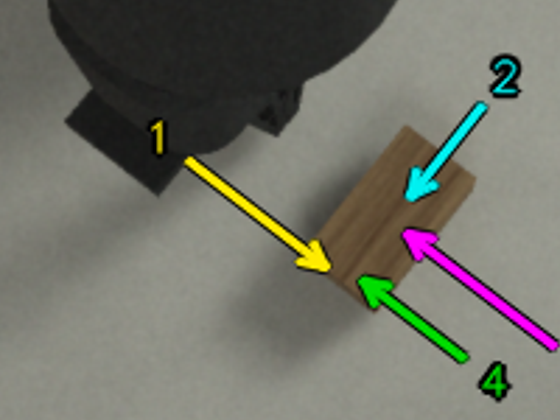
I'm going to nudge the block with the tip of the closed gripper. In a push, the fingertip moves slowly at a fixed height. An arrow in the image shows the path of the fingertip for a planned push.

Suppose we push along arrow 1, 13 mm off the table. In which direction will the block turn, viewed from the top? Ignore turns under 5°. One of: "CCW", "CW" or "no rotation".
CCW

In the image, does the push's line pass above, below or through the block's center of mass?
Below it

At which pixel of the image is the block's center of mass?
(390, 220)

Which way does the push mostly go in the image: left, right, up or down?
right

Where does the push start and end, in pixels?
From (189, 161) to (324, 266)
